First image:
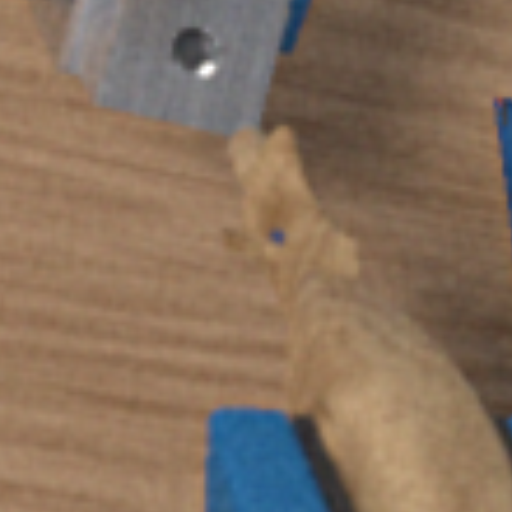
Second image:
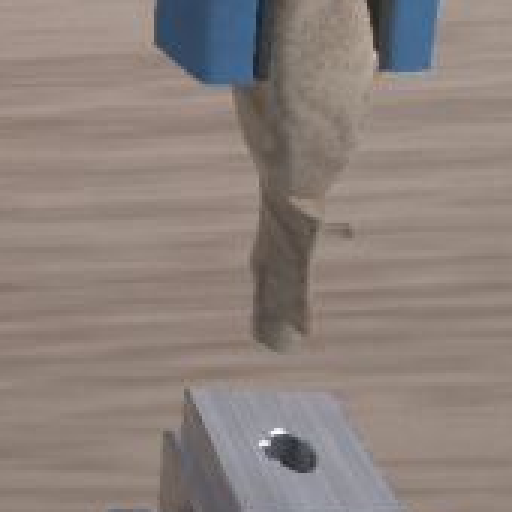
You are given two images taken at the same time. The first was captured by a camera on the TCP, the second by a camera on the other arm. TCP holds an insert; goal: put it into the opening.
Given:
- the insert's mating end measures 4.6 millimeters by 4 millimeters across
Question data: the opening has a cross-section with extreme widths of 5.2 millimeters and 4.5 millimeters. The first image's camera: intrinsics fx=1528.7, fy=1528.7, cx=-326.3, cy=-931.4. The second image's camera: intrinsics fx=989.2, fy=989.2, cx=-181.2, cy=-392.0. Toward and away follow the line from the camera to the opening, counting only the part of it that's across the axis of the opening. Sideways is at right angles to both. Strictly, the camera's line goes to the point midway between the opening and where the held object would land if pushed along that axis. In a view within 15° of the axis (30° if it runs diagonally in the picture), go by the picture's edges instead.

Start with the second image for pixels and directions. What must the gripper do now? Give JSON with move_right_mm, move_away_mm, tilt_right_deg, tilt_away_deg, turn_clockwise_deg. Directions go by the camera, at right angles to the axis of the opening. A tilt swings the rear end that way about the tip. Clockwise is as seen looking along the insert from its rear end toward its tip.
{"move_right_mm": 2.1, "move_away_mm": -0.7, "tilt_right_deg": 0, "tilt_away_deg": -2, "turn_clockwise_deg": 0}
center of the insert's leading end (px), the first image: [248, 148]
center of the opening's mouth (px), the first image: [194, 51]
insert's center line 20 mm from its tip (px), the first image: [340, 335]
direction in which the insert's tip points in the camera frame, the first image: [0.01, -0.04, 1.00]
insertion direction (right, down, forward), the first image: [-0.02, -0.02, 1.00]
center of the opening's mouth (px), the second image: [291, 450]
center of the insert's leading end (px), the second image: [277, 340]
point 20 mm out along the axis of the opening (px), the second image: [304, 269]
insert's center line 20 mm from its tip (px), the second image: [291, 156]
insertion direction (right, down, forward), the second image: [-0.03, 1.00, 0.07]
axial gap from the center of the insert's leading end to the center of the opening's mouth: 10.9 mm
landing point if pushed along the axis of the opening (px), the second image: [270, 436]
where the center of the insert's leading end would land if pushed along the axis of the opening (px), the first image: [205, 69]

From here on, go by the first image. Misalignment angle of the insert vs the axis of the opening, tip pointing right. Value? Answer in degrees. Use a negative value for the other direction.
2.3

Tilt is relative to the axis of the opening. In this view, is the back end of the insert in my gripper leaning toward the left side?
Yes

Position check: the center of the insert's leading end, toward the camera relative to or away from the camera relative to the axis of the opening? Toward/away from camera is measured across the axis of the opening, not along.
away

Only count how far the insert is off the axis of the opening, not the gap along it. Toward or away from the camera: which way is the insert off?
Away from the camera
